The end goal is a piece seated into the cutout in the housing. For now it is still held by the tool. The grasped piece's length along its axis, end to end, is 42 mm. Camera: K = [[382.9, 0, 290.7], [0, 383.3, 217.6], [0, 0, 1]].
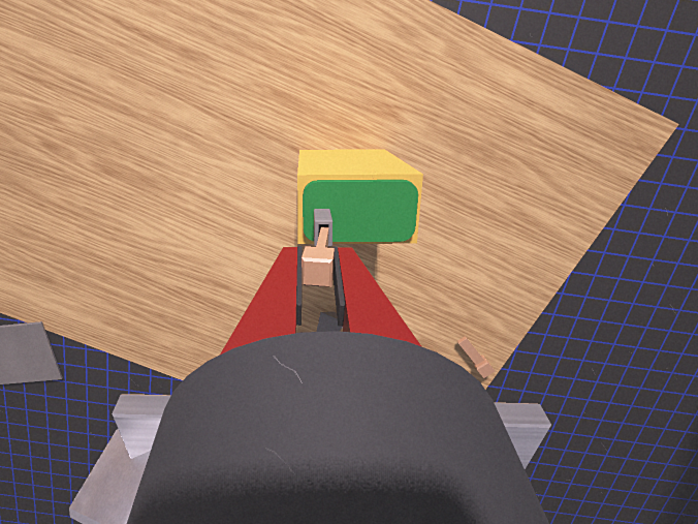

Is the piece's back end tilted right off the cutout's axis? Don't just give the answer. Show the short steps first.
Tip at [324, 235]
30 mm back along its center line: [319, 260]
If it were straight, that would be at [328, 261]
The difference has a component of 9.2 px left
At about 2.47 px/mm, that's 9.2 / 2.47 = 3.7 mm
Its back end leans asin(3.7 / 30) = 7° that way, so its tip points right
So: no
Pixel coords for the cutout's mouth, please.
[323, 233]
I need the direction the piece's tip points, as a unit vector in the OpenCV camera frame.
[0.16, -0.30, 0.94]
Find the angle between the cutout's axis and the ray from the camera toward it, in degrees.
20°
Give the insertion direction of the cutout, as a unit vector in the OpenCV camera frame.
[0.03, -0.30, 0.95]
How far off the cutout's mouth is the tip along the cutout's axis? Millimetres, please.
0.4 mm
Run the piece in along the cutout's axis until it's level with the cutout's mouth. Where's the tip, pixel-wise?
[324, 235]
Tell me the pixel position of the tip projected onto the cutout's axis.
[323, 234]
